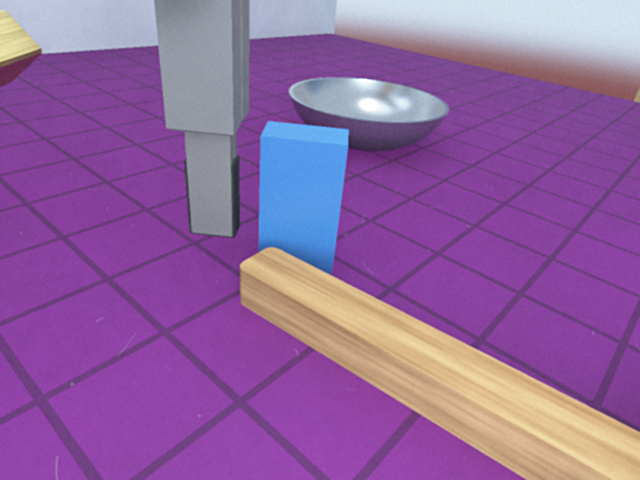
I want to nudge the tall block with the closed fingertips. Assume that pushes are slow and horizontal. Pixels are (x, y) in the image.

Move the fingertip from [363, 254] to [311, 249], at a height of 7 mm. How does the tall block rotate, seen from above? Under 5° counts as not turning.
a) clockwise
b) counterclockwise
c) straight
c

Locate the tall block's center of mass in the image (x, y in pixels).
[301, 201]
